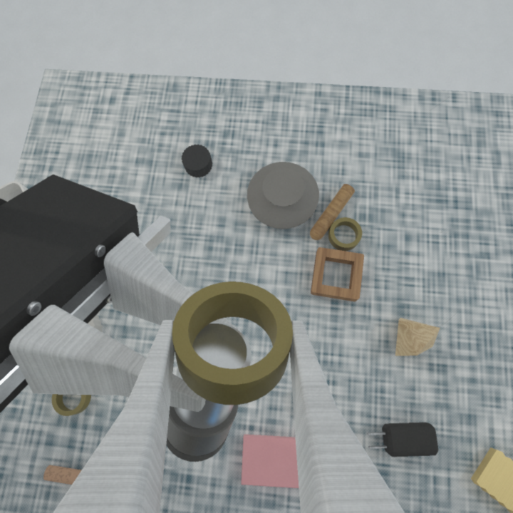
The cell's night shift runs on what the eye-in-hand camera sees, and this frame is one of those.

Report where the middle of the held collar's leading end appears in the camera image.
(232, 351)
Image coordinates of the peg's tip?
(217, 349)
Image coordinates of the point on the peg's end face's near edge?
(208, 376)
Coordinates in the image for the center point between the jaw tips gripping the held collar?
(233, 326)
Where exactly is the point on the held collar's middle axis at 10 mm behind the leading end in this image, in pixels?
(232, 335)
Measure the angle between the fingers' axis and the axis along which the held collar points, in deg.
90°
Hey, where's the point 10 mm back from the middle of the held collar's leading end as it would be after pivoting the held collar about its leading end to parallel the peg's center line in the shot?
(238, 334)
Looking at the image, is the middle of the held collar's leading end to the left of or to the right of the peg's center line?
right
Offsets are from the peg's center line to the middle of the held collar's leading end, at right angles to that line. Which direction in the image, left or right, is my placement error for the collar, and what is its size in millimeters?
Right, 5.3 mm
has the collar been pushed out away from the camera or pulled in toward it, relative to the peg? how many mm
pulled in toward the camera, 1.2 mm
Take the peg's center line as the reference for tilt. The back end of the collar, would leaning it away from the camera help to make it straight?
Yes
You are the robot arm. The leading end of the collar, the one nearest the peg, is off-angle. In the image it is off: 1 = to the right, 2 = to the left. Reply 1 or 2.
1
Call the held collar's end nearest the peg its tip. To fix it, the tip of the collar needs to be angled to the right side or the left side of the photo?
It needs to be angled to the left side.
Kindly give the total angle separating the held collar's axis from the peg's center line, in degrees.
9°
